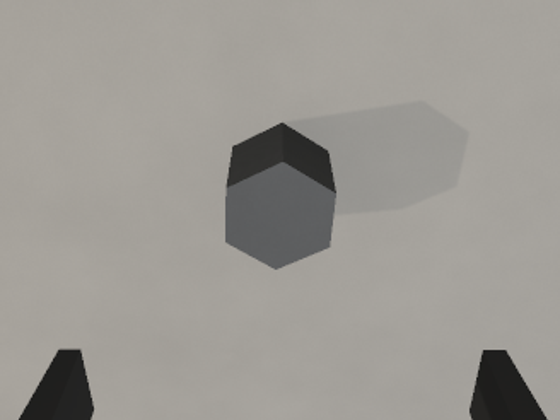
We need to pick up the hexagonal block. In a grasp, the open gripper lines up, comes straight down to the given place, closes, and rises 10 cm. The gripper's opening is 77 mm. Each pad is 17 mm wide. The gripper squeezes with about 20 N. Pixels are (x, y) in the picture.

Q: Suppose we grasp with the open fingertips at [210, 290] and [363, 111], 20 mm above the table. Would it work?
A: Yes
